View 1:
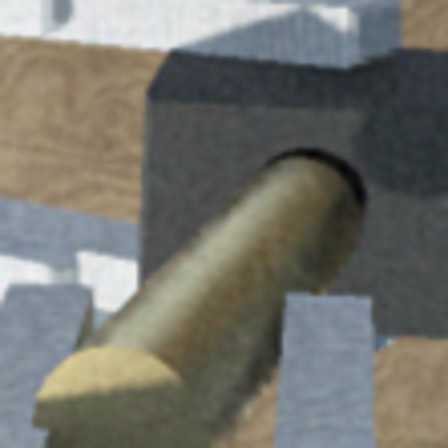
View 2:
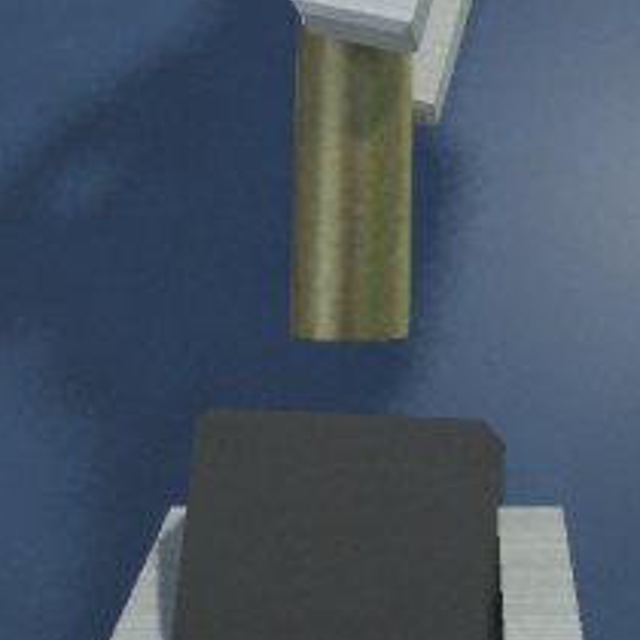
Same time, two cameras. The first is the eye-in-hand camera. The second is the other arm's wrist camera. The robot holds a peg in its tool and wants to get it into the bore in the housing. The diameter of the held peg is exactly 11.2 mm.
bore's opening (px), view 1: [307, 208]
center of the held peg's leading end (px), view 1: [299, 219]
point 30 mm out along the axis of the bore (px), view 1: [297, 344]
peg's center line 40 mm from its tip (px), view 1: [132, 422]
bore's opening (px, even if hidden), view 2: [362, 422]
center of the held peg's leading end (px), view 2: [349, 333]
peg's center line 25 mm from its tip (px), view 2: [355, 70]
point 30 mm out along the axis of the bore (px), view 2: [383, 115]
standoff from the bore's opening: 8 mm
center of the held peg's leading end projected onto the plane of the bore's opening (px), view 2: [343, 421]
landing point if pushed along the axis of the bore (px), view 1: [302, 191]
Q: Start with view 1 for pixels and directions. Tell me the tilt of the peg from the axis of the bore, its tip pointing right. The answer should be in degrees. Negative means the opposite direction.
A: 13
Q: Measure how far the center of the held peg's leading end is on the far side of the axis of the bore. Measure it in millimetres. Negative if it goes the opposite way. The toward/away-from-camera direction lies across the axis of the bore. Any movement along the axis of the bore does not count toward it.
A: -2
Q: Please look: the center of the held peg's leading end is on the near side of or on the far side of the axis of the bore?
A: near side
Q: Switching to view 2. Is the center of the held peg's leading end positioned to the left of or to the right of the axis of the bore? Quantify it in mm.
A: left, 2 mm
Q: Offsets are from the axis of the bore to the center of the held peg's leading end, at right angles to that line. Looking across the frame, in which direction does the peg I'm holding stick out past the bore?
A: To the left.
